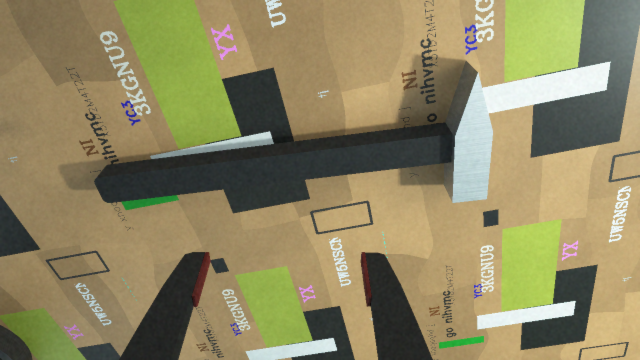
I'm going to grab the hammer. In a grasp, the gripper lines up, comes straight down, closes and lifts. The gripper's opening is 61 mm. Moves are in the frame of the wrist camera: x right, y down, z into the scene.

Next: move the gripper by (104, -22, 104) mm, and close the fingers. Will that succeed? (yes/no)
no

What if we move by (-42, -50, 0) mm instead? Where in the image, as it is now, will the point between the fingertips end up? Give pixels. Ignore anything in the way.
(182, 132)

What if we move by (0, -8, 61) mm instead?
(294, 221)
